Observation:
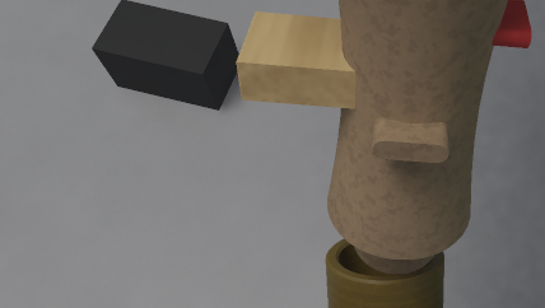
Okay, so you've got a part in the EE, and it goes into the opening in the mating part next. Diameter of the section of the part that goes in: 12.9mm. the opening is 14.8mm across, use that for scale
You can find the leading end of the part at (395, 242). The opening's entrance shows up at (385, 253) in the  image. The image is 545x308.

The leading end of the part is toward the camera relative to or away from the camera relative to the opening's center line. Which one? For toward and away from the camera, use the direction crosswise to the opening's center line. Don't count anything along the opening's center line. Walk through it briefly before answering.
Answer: Tip at (395, 242), opening at (385, 253)
Gap along the axis ≈ 2.8 mm
Pushed straight in, it lands at (395, 258)
Its miss has a component of 5.5 px toward the camera
Scale that way ≈ 2.81 px/mm
Offset = 5.5 / 2.81 = 2.0 mm
Answer: Toward
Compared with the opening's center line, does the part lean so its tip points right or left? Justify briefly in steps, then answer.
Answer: Tip at (395, 242)
30 mm back along its center line: (412, 79)
If it were straight, that would be at (393, 41)
The difference has a component of 16.9 px right
At about 7.89 px/mm, that's 16.9 / 7.89 = 2.1 mm
Its tail end leans asin(2.1 / 30) = 4° that way, so its tip points left
Answer: Left
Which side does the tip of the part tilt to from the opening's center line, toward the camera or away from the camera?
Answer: Away
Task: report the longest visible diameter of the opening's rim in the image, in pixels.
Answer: 93 px
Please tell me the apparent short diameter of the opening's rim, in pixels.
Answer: 41 px
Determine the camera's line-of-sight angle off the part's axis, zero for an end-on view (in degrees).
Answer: 40 degrees
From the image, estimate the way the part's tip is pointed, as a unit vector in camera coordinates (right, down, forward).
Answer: [-0.09, 0.68, 0.73]
